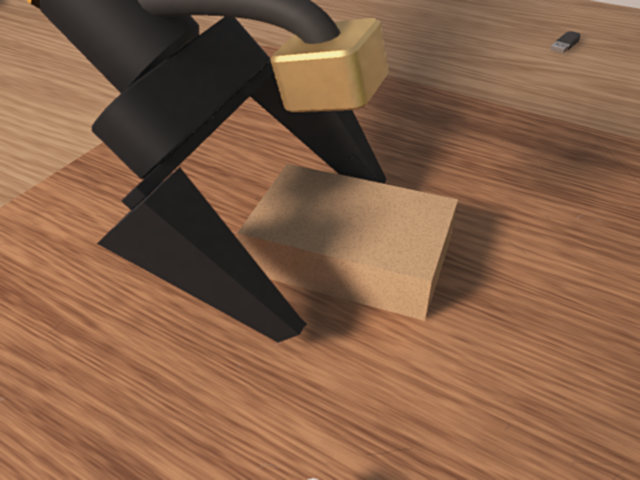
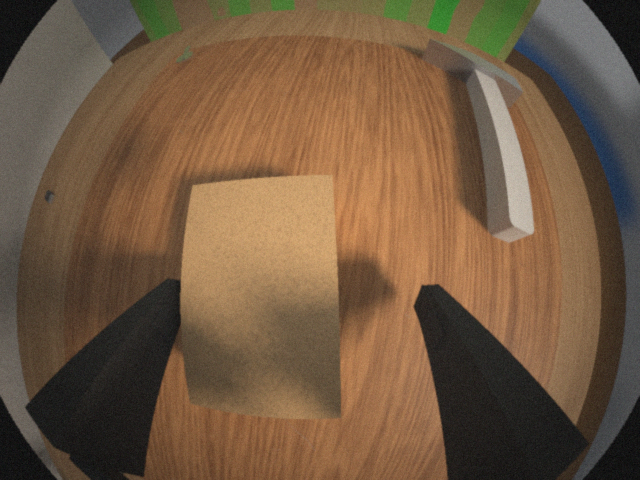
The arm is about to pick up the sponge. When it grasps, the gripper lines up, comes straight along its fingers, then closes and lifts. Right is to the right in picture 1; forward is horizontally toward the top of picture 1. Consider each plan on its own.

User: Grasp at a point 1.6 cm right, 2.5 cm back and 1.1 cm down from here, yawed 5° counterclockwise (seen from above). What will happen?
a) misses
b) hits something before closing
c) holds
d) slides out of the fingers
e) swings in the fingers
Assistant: b

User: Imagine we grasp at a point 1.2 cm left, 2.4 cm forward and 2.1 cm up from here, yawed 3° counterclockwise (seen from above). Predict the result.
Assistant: The fingers miss it, and close on air.

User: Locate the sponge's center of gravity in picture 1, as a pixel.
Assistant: [350, 235]

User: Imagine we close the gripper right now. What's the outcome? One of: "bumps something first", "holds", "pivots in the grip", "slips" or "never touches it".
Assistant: holds

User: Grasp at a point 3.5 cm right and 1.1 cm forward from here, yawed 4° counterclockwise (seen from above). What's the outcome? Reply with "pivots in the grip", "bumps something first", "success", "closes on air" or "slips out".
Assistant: success

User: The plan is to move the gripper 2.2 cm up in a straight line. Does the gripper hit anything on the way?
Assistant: No.
